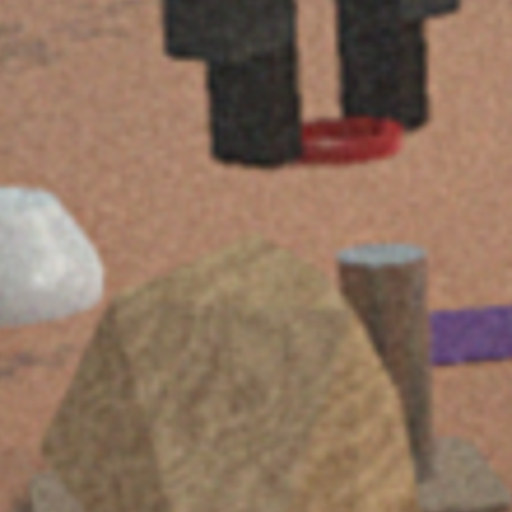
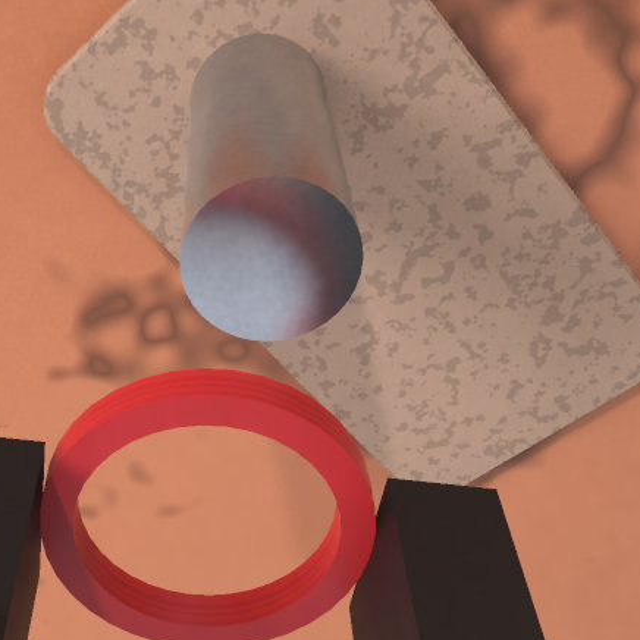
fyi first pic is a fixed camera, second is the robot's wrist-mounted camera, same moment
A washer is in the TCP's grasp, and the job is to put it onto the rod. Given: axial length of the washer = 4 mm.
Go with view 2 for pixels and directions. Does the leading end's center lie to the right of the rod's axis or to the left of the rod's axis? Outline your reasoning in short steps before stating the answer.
Leading end at [205, 502], rod at [270, 263]
Gap along the axis ≈ 18.2 mm
Pushed straight on, it lands at [207, 396]
Its miss has a component of 66.5 px to the left
Scale that way ≈ 9.59 px/mm
Offset = 66.5 / 9.59 = 6.9 mm
Answer: left

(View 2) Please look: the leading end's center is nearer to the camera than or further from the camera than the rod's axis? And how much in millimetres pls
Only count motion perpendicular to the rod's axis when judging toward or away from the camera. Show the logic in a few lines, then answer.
View 2: leading end at [205, 502], rod at [270, 263]
View 1: leading end at [326, 152], rod at [381, 253]
Let g be the gap along the axis, d the offset away from view 2's camera, and s the offset to the right in view 2
s ≈ -6.9 mm
In view 2 it looks 22.0 mm out along the axis: 0.46 g + 0.89 d + 0.06 s = 22.0
In view 1 it looks 20.9 mm out along the axis: 0.97 g + 0.11 d - 0.19 s = 20.9
Solving: g = 18.4 mm, d = 15.7 mm
Answer: further, 15.7 mm

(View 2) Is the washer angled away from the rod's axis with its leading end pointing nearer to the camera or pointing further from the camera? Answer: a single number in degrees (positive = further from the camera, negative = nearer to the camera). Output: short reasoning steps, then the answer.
If it were straight, the washer would be seen about 40° from end-on
It's seen about 40° from end-on
Its rear end leans 40 - 40 = 0°
Answer: 0
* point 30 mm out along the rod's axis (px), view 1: [374, 105]
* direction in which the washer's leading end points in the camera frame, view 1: [0.05, 0.99, 0.14]
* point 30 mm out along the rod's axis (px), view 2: [285, 442]
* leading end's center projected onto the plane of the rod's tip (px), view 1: [330, 240]
